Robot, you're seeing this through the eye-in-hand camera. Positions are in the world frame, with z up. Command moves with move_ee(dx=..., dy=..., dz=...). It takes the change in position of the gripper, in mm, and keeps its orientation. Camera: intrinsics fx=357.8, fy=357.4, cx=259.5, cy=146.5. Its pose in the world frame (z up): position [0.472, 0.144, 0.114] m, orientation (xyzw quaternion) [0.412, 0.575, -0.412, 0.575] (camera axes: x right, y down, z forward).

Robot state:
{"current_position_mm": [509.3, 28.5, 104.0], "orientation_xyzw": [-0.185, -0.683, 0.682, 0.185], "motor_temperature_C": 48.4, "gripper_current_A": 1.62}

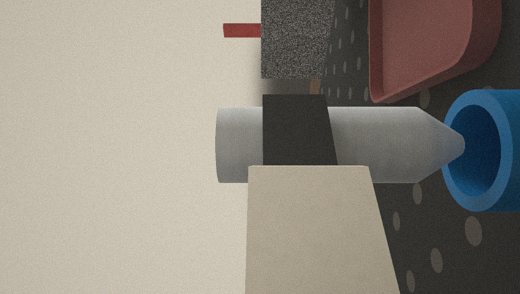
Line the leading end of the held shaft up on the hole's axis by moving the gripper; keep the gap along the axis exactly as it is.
move_ee(dx=1.3, dy=2.1, dz=0.0)
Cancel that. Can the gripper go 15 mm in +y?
move_ee(dx=0.0, dy=15.0, dz=0.0)
